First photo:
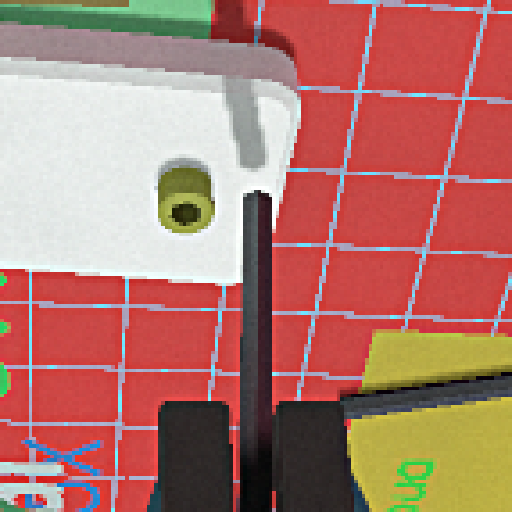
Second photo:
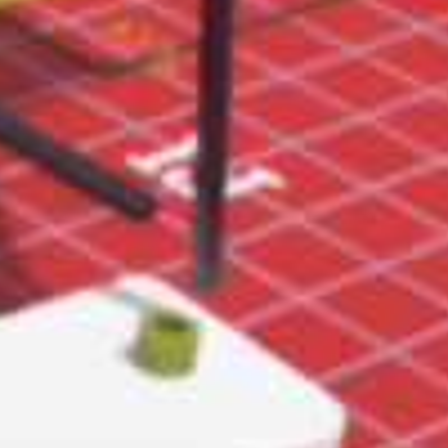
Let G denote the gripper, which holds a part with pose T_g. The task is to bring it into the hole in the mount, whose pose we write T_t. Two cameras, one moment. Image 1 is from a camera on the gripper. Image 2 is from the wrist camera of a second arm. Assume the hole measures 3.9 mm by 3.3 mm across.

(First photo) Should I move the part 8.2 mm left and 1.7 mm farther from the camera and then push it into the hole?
Not yet. Tilt the part's tail end 3° right and 6° farther from the camera, pivoting on its tip. Roll it 7° clockwise, as seen from its tail end. Then make that move, and push it straight in.
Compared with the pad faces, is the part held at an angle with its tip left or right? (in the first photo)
right
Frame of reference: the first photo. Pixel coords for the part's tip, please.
(257, 200)
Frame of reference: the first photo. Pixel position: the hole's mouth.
(185, 213)
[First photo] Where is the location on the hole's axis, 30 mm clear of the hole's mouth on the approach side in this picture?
(192, 418)
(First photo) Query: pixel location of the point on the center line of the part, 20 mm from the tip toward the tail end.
(256, 316)
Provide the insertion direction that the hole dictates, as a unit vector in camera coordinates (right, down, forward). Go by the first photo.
[0.00, -0.77, 0.64]
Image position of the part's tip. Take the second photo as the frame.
(205, 288)
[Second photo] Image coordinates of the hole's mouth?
(170, 325)
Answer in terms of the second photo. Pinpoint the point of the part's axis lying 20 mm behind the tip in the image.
(213, 106)
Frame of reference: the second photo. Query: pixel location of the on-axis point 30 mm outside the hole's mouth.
(219, 48)
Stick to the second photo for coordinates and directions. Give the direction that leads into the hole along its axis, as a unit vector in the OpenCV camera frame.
[-0.06, 0.79, 0.62]
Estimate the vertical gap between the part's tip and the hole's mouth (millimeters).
0.3
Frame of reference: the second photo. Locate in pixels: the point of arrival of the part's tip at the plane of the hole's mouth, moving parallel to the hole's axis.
(205, 291)
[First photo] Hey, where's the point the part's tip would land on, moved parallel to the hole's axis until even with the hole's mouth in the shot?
(257, 198)
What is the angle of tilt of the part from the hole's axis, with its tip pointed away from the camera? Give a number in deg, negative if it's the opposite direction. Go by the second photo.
-1
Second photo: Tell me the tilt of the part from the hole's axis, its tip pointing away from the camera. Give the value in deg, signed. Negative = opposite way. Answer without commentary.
-1
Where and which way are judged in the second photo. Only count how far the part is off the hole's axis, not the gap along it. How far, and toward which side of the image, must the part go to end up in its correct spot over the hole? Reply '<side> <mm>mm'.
left 2.8mm
